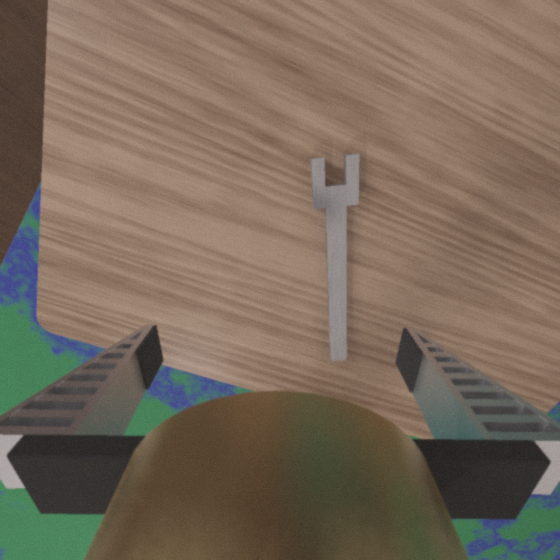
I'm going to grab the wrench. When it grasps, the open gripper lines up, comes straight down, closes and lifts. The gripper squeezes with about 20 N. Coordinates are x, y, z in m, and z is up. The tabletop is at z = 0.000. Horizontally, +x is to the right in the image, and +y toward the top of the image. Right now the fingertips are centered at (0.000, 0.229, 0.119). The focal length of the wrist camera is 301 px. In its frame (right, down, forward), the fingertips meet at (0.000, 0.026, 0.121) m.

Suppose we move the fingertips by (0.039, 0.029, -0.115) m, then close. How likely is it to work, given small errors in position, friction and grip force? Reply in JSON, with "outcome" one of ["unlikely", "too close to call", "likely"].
{"outcome": "likely"}

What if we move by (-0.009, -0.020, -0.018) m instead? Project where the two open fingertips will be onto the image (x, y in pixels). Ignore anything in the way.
(162, 352) and (360, 354)

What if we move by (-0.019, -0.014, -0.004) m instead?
(125, 364) and (345, 366)

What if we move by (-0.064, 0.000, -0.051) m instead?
(79, 285) and (251, 287)

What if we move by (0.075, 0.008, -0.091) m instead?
(320, 248) and (465, 250)

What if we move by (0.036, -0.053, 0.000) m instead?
(254, 432) and (455, 434)

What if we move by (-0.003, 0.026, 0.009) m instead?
(128, 297) and (411, 300)

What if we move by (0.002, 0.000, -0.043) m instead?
(193, 292) and (374, 294)
